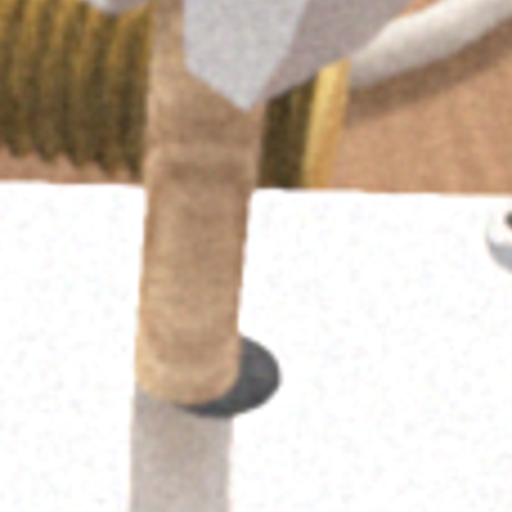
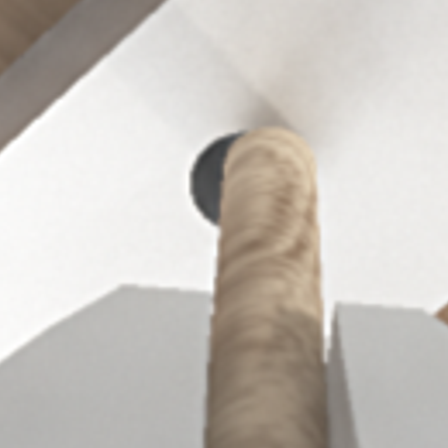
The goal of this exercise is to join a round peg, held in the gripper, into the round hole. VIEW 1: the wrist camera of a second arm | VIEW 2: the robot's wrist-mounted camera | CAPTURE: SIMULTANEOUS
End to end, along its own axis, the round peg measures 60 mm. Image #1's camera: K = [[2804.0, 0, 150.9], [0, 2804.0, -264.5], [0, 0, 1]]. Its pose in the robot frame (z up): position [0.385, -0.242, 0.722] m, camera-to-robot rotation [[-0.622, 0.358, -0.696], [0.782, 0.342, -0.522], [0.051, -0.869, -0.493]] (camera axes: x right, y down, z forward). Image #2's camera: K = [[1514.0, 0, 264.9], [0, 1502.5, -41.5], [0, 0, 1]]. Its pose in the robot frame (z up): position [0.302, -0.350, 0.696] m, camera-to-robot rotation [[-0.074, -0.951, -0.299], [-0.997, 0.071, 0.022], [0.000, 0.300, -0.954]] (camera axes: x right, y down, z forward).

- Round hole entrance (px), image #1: (218, 372)
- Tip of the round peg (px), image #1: (183, 365)
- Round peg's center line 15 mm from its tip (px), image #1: (195, 227)
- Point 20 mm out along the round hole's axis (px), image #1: (233, 184)
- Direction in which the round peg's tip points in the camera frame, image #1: [-0.06, 0.86, 0.50]
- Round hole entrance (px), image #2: (245, 183)
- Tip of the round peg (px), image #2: (270, 169)
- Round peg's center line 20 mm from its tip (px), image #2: (268, 269)
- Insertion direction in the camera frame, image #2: [0.00, -0.30, 0.95]
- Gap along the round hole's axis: 0.2 mm
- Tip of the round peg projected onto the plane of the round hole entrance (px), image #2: (270, 168)
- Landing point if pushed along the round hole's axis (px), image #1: (183, 366)
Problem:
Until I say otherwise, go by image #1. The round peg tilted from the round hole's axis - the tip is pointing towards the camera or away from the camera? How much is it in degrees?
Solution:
0°
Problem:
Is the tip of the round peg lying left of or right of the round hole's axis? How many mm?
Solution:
3.0 mm left
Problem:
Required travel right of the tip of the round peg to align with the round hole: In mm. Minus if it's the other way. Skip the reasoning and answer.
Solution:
3.0
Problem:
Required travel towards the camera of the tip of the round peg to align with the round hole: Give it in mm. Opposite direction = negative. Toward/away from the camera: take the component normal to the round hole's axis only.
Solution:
0.3
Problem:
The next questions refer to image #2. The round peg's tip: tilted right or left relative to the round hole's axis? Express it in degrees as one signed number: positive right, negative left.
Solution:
1
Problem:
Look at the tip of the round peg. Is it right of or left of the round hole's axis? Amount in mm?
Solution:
2.5 mm right
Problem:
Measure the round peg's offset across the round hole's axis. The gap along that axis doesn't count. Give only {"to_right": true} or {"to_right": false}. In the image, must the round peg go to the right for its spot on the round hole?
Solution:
{"to_right": false}
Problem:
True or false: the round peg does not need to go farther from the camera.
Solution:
False
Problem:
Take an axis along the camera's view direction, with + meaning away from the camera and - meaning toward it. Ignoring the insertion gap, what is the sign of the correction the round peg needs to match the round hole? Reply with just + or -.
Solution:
+
